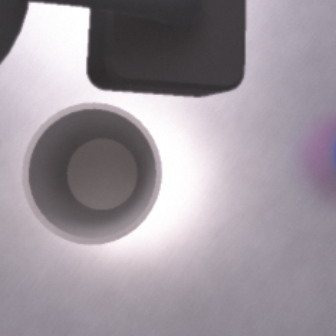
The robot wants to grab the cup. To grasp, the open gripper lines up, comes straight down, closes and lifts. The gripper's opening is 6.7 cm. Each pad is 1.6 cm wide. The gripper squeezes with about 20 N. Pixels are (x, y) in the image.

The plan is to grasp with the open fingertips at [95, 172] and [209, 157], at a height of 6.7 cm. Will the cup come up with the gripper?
Yes.
